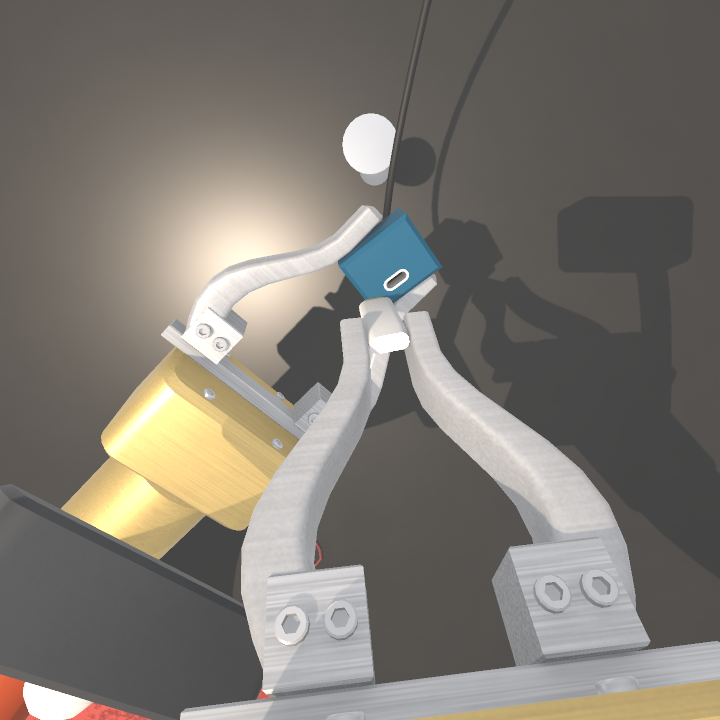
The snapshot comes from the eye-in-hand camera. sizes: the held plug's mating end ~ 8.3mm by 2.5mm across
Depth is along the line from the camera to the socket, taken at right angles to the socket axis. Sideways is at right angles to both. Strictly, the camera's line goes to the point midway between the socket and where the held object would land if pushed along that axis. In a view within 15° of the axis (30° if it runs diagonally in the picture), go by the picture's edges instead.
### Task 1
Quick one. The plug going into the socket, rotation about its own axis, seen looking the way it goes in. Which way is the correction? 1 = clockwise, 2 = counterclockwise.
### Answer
2
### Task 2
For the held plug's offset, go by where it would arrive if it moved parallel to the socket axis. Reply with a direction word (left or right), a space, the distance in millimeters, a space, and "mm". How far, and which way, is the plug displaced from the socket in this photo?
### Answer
left 11.0 mm
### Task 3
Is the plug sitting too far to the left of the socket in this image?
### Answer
Yes
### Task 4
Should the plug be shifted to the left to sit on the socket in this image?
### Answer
No
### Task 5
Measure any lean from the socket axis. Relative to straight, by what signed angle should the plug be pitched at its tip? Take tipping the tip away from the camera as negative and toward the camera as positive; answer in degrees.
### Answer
+3°
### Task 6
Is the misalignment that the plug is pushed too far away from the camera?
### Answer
Yes
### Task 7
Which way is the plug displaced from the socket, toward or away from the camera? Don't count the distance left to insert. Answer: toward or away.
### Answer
away
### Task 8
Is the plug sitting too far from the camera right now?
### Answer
Yes
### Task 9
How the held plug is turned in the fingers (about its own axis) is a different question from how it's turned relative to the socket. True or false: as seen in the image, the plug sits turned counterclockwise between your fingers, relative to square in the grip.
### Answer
True
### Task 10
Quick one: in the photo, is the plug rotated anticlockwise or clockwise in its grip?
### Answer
It's rotated anticlockwise in its grip.
